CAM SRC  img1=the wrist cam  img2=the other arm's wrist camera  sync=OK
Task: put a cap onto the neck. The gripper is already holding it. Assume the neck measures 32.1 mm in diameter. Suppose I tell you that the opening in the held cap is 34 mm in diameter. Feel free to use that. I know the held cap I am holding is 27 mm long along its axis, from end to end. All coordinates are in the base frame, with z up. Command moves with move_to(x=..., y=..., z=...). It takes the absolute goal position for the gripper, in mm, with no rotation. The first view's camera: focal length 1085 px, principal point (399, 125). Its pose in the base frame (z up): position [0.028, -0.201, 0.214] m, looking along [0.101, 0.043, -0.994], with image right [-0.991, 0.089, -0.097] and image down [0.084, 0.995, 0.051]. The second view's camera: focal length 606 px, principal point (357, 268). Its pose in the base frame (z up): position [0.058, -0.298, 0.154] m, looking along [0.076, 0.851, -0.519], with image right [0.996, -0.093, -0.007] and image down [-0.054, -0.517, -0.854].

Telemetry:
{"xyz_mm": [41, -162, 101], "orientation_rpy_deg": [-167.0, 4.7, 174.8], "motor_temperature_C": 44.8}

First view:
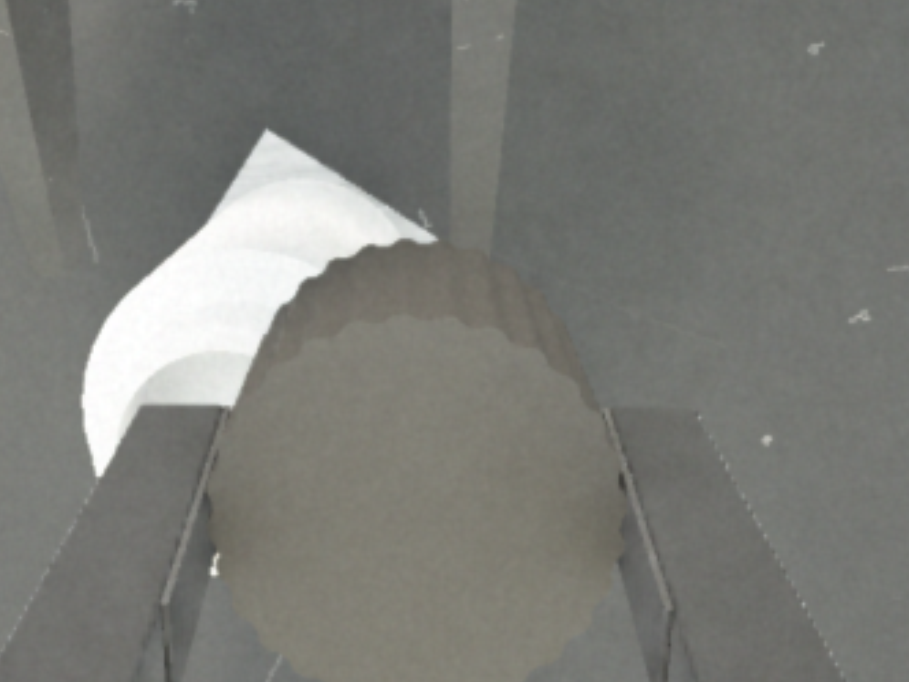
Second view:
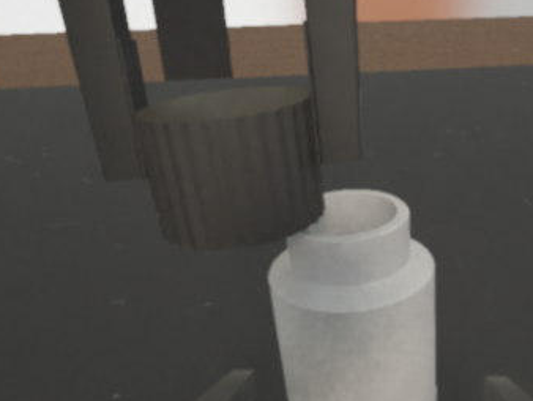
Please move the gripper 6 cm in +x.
move_to(x=101, y=-162, z=101)
